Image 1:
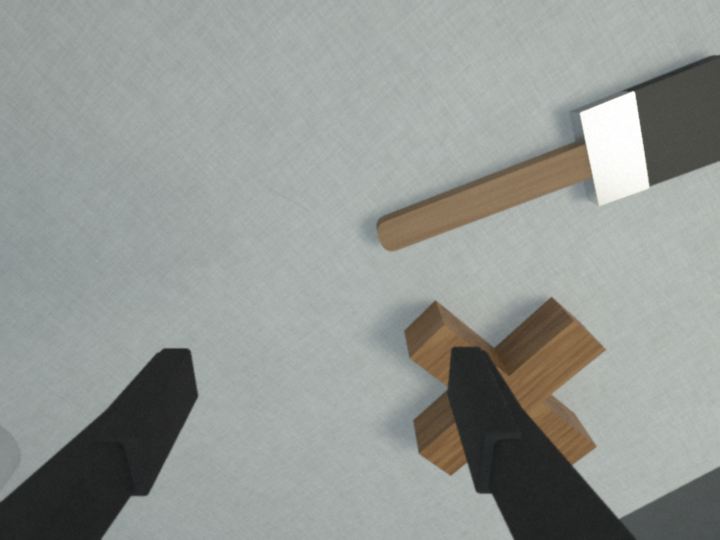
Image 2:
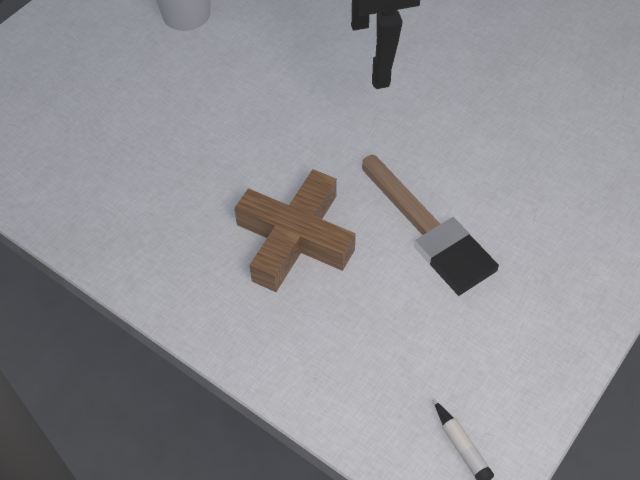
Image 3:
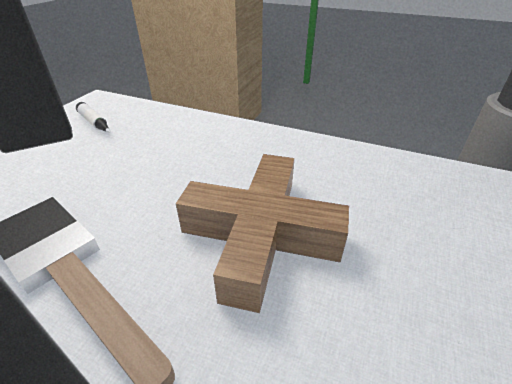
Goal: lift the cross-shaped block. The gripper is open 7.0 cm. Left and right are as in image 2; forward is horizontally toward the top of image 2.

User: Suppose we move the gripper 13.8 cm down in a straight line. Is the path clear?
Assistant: No.
